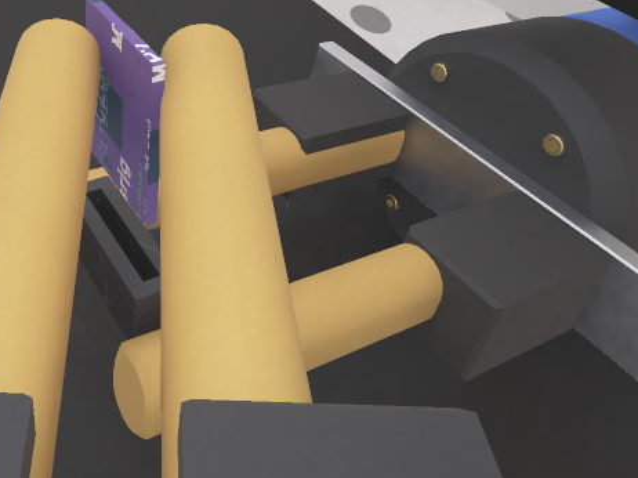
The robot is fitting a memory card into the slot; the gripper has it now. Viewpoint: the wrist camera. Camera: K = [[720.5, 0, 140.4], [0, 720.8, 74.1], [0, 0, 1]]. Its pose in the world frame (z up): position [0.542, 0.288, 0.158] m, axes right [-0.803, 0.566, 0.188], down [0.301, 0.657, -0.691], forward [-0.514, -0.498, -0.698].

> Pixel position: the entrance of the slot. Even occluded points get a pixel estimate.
(120, 231)

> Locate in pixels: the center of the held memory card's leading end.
(119, 182)

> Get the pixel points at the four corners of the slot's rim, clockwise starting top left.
(85, 192), (100, 188), (160, 275), (143, 281)

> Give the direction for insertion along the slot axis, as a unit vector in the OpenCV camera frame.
[-0.03, 0.84, 0.54]

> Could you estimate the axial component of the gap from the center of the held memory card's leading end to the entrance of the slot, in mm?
11.6 mm

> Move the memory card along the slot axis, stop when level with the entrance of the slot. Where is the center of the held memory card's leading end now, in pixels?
(119, 229)

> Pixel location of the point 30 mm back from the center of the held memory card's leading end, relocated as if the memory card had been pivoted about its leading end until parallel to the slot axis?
(122, 37)

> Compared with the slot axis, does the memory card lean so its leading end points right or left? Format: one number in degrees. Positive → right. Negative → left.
0

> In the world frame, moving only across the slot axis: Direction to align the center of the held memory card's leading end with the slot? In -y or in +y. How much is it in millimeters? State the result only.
+y, 0.6 mm

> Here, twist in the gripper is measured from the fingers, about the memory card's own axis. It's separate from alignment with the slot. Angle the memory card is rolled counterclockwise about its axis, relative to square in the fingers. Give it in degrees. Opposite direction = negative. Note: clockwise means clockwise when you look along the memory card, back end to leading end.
+28

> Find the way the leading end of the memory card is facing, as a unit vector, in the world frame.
[0.00, 0.27, -0.96]

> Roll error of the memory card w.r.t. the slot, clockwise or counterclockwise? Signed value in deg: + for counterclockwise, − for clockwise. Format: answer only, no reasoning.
0

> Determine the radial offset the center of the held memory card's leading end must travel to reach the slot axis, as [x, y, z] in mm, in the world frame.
[0.1, 0.6, 0.2]

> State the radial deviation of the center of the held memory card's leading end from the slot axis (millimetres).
0.6 mm
